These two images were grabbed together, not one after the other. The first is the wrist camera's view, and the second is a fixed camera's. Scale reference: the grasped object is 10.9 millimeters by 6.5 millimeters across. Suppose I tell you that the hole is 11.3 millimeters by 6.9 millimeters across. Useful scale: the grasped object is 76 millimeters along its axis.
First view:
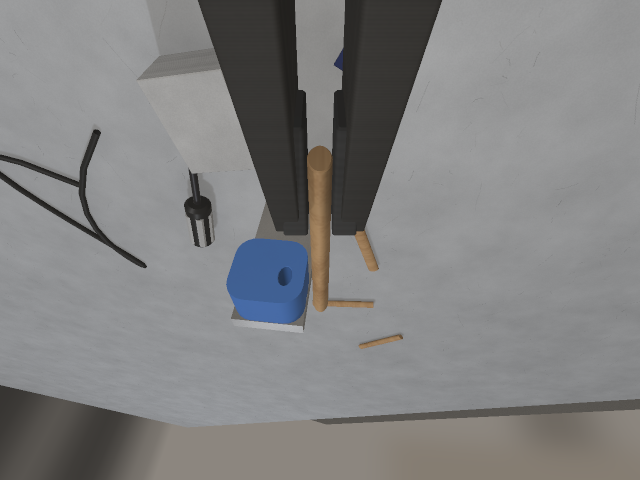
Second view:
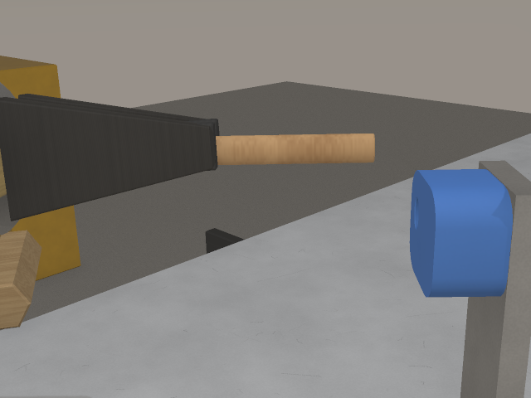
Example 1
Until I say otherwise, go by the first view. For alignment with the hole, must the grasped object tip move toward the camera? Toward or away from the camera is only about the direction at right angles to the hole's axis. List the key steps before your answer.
The first view: tip at (320, 300), hole at (285, 275)
The second view: tip at (374, 148), hole at (416, 213)
Let g be the gap along the axis, d the offset away from the first view's camera, and s the offset to the right in the first view
s ≈ 15.3 mm
In the first view it looks -13.4 mm out along the axis: 0.54 g + 0.84 d - 0.07 s = -13.4
In the second view it looks 14.8 mm out along the axis: 0.98 g + 0.02 d + 0.19 s = 14.8
Solving: g = 12.6 mm, d = -22.8 mm
=> No

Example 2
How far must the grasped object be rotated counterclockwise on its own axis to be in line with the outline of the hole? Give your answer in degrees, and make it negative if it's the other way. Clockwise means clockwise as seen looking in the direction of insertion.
-6

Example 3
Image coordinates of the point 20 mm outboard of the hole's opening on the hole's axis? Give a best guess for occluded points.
(281, 252)

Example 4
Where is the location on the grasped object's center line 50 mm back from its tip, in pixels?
(320, 225)

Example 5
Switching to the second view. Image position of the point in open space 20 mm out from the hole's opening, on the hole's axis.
(359, 214)

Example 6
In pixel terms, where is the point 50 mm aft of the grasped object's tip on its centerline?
(238, 150)

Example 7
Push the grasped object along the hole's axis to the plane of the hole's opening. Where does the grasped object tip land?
(408, 147)

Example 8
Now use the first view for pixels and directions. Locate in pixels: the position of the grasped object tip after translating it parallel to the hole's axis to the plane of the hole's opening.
(320, 313)
